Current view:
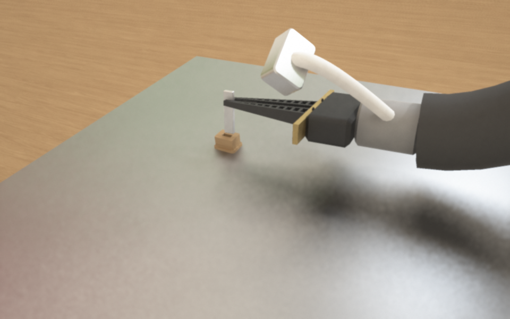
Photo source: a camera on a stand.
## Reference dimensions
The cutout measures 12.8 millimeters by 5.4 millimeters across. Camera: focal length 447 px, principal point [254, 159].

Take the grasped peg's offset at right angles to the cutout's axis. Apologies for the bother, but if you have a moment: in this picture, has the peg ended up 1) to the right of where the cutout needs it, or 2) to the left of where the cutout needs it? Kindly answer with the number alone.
1
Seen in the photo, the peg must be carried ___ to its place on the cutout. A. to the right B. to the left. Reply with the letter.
B
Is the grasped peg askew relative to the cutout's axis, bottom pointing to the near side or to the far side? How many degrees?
9° to the near side
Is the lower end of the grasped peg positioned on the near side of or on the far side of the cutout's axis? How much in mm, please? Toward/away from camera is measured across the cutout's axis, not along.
Hard to tell from this view: probably between 6 mm to the near side and 5 mm to the far side. I'd look again from closer, or from another side.
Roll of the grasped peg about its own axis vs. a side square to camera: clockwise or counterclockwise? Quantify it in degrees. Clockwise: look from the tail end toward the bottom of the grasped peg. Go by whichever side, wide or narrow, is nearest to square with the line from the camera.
Unclear from this view: probably between 65° clockwise and 19° clockwise. A closer look or another angle would help.
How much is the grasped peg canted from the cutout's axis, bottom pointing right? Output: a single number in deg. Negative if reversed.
-5
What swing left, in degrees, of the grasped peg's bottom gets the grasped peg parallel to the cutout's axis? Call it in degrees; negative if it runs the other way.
-5
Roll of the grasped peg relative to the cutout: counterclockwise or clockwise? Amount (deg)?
Unclear from this view: probably between 8° clockwise and 38° counterclockwise. I'd look again from closer, or from another side.
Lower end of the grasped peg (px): [229, 132]
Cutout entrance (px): [227, 135]
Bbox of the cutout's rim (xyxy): [221, 133, 232, 137]
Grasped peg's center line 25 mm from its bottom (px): [229, 114]
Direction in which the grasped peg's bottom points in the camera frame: [0.00, 0.90, 0.43]
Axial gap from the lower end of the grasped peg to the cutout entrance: 5 mm
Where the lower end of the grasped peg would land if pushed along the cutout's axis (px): [230, 136]
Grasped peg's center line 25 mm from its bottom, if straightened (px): [227, 115]
